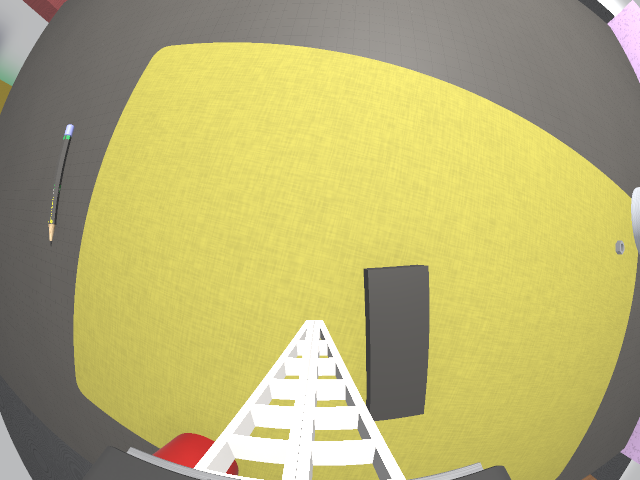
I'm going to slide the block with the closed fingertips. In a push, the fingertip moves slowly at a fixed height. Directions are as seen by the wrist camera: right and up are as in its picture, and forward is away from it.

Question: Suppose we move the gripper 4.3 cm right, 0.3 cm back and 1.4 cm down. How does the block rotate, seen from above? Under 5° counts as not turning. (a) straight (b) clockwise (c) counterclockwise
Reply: a

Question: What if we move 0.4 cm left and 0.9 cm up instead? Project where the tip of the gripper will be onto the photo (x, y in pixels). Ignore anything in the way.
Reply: (307, 309)
